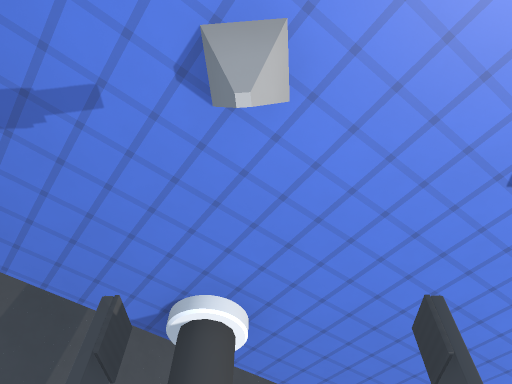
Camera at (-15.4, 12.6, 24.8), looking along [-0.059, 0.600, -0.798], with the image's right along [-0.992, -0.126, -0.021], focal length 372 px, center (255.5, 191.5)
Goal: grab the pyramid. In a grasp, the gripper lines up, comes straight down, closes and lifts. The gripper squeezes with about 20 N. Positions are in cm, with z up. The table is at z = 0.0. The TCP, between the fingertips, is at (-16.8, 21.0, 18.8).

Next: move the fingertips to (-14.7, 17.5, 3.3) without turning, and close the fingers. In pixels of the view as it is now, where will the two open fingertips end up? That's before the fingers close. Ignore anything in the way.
(169, 23) and (311, 19)

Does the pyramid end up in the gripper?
No
